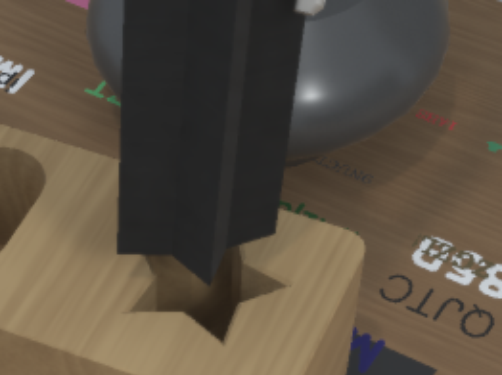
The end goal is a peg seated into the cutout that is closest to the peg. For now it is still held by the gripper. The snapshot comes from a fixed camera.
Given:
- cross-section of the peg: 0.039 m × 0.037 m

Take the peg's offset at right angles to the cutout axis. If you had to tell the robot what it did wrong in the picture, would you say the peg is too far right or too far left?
I'd say it's too far left.
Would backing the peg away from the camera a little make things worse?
Yes
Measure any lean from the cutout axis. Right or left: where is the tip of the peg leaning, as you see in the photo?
left
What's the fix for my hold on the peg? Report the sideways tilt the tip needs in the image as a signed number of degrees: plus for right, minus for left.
2°
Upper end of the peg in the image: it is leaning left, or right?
right
